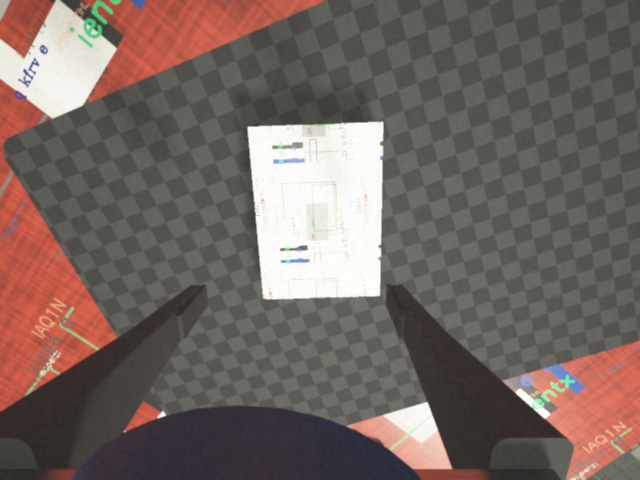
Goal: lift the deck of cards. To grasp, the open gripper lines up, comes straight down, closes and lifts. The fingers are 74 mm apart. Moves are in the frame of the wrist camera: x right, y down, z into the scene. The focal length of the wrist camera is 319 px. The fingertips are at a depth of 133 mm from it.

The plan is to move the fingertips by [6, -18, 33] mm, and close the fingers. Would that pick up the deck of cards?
No

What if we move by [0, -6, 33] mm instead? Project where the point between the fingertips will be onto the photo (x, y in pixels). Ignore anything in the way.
[301, 272]

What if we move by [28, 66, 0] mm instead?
[364, 454]

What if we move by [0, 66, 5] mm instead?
[297, 445]

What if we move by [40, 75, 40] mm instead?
[375, 420]

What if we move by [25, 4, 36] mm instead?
[348, 290]

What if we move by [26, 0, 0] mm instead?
[359, 294]

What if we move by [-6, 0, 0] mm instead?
[283, 294]

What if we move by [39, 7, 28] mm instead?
[377, 298]
